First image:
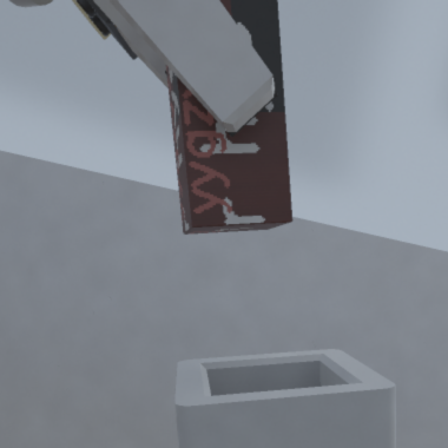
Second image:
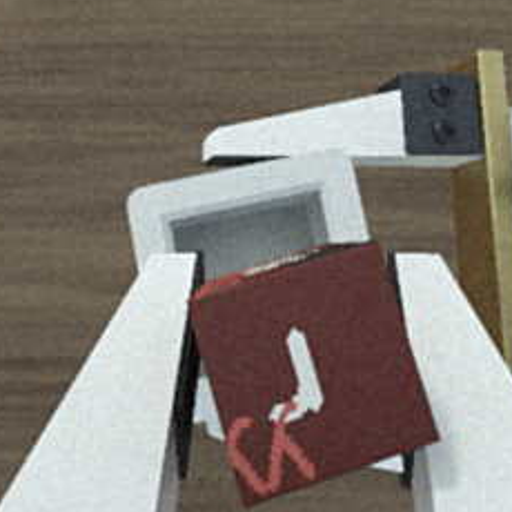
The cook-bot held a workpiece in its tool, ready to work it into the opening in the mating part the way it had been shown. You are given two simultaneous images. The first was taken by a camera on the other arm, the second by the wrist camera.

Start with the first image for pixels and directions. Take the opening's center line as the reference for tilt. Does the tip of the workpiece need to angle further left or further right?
Further left
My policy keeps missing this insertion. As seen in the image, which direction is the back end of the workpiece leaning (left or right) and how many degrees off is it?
Left, 2 degrees
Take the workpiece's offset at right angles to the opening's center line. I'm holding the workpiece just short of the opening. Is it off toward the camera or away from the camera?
It's off toward the camera.
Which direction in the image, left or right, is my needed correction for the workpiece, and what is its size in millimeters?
Right, 5.9 mm
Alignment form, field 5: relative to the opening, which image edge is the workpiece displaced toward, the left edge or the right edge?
Left edge
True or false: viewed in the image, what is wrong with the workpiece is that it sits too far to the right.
False
